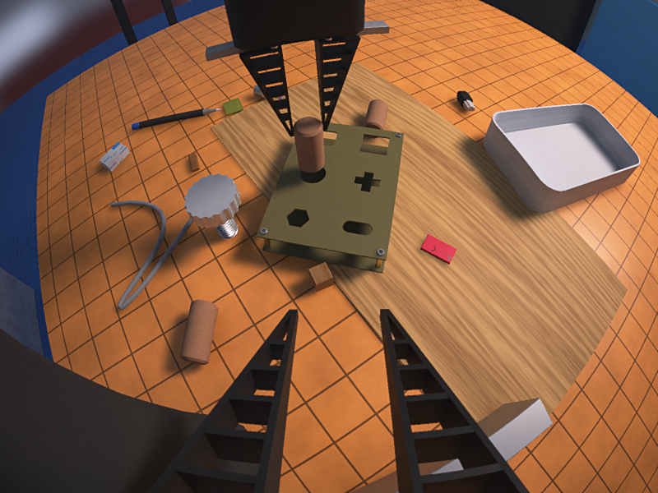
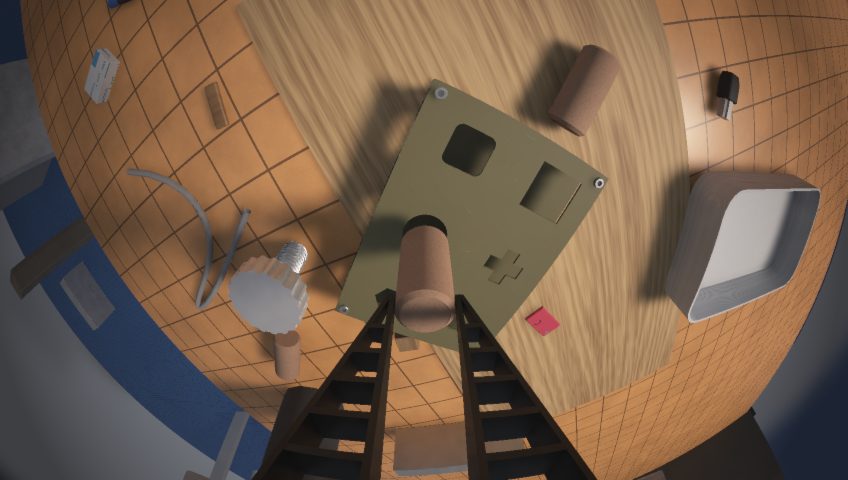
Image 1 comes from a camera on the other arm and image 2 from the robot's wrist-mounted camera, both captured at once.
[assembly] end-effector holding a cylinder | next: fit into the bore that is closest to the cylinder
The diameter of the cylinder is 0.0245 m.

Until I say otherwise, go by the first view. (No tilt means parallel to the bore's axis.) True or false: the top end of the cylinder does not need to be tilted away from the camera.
False

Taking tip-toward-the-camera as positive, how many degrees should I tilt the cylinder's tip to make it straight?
4 degrees

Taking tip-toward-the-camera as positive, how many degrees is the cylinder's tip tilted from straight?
-4 degrees

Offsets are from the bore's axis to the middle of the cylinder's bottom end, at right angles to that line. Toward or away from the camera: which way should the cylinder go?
Toward the camera
